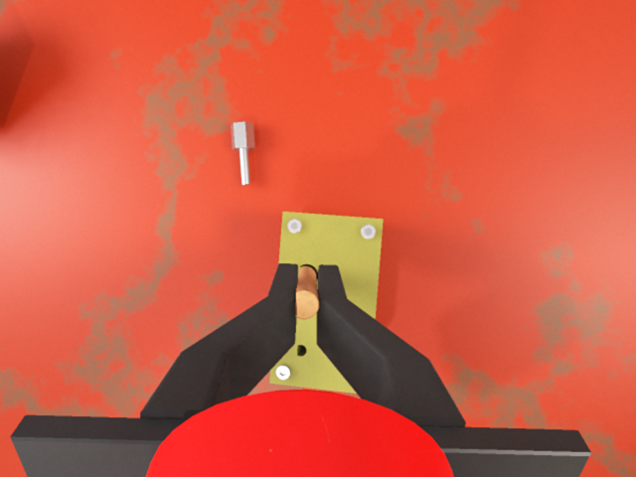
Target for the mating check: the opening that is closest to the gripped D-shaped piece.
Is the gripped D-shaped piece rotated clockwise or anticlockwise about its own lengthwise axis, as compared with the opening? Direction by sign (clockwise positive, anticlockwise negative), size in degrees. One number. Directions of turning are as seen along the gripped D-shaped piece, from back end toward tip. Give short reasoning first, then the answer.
Across its tip, its midline runs from [298, 276] to [312, 276]
Matched to the opening, that would run from [298, 276] to [312, 277]
So it's rolled about 2° anticlockwise
Answer: -2
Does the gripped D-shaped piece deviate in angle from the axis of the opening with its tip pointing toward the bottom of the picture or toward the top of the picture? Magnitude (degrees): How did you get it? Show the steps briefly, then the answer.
Tip at [305, 276]
50 mm back along its center line: [304, 305]
If it were straight, that would be at [282, 293]
The difference has a component of 11.4 px toward the bottom of the picture
At about 3.47 px/mm, that's 11.4 / 3.47 = 3.3 mm
Its back end leans asin(3.3 / 50) = 4° that way, so its tip points toward the top of the picture
Answer: 4° up
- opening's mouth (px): [306, 275]
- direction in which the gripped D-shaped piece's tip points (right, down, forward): [-0.01, -0.06, 1.00]
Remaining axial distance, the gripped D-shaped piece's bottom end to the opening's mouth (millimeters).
Hard to tell from nearly end-on: roughly 0 to 12 mm. A look from the side would help.
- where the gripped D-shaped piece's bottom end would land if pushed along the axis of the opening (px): [306, 275]
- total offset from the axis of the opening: 0.0 mm
